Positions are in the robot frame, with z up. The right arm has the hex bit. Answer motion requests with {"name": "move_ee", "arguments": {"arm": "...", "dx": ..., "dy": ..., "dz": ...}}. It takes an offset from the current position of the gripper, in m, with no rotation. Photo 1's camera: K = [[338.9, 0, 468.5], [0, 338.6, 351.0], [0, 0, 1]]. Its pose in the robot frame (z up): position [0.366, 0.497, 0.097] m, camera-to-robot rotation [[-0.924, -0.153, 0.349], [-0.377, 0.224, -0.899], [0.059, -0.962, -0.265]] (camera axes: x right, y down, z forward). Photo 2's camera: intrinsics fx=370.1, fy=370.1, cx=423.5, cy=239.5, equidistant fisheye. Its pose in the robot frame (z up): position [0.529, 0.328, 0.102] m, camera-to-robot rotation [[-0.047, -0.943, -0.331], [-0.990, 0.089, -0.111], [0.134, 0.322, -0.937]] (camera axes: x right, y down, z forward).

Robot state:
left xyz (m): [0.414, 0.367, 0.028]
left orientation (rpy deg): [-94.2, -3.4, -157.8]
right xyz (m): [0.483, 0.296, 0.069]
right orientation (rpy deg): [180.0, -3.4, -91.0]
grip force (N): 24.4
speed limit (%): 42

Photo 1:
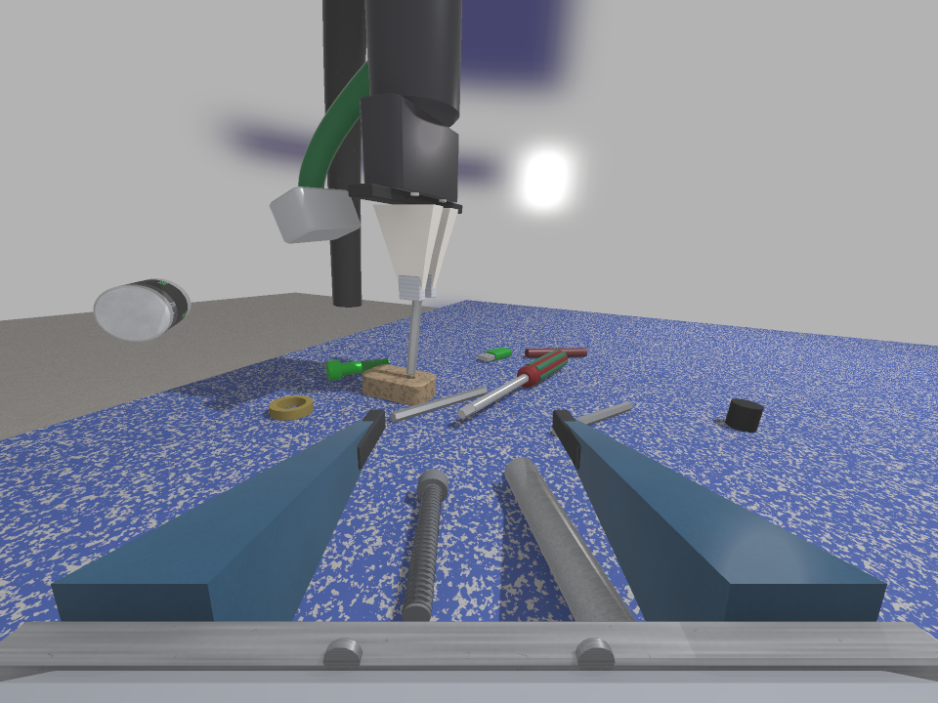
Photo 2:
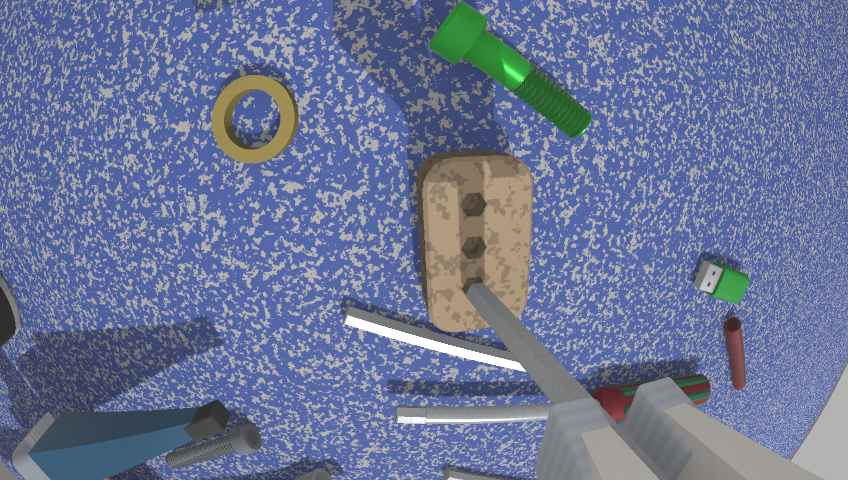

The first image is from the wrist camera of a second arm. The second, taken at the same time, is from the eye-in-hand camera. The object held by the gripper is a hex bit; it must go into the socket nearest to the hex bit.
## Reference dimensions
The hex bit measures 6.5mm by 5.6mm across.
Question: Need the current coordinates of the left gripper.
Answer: [0.414, 0.367, 0.028]
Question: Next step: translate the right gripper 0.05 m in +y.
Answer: {"name": "move_ee", "arguments": {"arm": "right", "dx": 0.000, "dy": 0.050, "dz": 0.000}}
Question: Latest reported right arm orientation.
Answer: [180.0, -3.4, -91.0]
